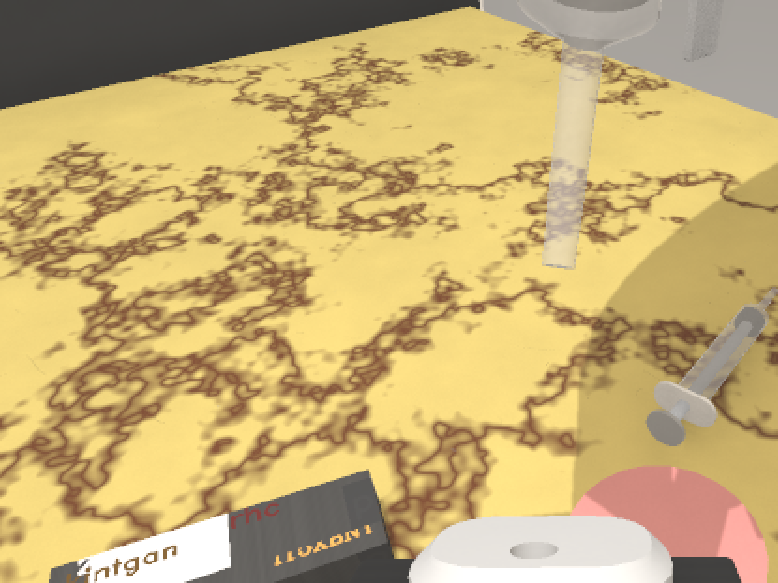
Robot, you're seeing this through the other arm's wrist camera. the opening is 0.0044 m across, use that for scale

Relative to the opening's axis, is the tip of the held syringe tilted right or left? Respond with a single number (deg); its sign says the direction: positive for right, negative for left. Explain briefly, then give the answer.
Tip at (558, 266)
20 mm back along its center line: (583, 49)
If it were straight, that would be at (556, 46)
The difference has a component of 26.3 px right
At about 10.91 px/mm, that's 26.3 / 10.91 = 2.4 mm
Its rear end leans asin(2.4 / 20) = 7° that way, so its tip points left
So: -7
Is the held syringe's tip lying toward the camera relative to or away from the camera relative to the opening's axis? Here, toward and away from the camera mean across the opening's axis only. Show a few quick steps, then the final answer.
Tip at (558, 266), opening at (533, 550)
Gap along the axis ≈ 26.0 mm
Pushed straight in, it lands at (559, 538)
Its miss has a component of 10.9 px away from the camera
Scale that way ≈ 3.7 px/mm
Offset = 10.9 / 3.7 = 2.9 mm
So: away
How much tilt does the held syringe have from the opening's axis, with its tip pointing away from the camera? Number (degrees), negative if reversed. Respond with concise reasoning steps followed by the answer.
Tip at (558, 266)
20 mm back along its center line: (583, 49)
If it were straight, that would be at (556, 46)
The difference has a component of 0.2 px away from the camera
At about 4.41 px/mm, that's 0.2 / 4.41 = 0.0 mm
Its rear end leans asin(0.0 / 20) = 0° that way
So: 0
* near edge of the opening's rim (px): (533, 558)
